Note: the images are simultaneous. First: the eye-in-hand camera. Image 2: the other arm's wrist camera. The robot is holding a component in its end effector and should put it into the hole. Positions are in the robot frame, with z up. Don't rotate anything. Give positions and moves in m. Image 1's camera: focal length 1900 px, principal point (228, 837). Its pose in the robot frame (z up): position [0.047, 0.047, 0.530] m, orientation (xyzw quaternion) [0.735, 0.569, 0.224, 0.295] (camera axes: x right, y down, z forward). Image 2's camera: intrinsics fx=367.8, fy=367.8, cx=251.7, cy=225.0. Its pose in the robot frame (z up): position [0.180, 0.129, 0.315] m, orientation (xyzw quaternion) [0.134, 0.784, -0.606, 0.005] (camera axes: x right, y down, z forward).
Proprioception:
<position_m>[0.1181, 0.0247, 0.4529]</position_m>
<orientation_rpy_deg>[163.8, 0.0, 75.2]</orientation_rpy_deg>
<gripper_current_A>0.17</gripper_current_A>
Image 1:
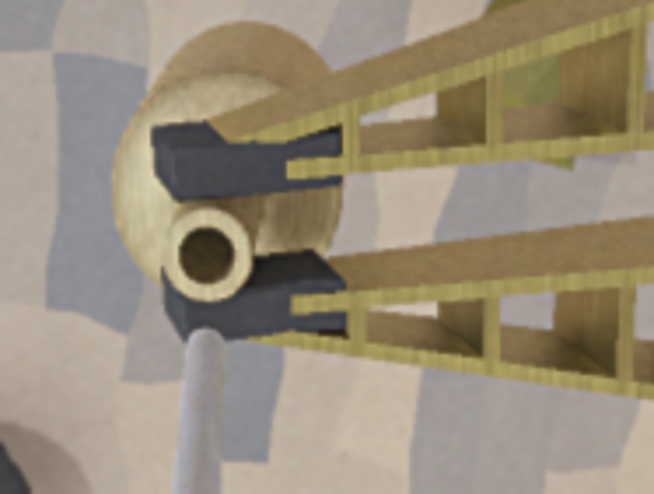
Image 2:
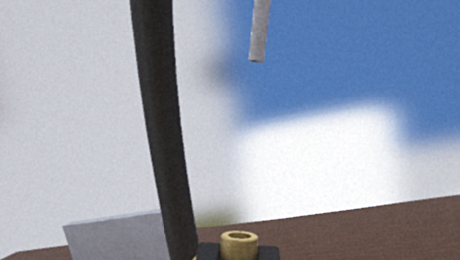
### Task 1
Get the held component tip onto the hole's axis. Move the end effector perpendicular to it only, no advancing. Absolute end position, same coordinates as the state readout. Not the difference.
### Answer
[0.1193, 0.0202, 0.4532]
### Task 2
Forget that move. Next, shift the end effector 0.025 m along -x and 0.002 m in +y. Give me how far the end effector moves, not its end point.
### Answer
[-0.0250, 0.0020, 0.0000]
